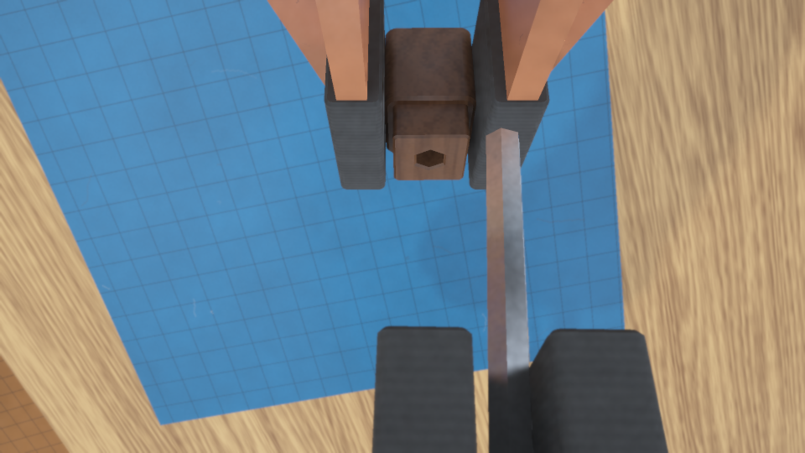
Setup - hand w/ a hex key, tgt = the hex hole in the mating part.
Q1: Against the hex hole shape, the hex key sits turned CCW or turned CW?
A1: CCW
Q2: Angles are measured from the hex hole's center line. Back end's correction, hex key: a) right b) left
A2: a
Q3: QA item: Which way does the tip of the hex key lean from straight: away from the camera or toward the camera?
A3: The tip leans 4.3° away from the camera.
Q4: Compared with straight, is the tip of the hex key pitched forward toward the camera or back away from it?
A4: The tip is pitched back away from the camera.
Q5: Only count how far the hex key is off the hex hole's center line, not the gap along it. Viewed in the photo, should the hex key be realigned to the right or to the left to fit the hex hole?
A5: Left
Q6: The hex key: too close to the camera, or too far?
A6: Too close
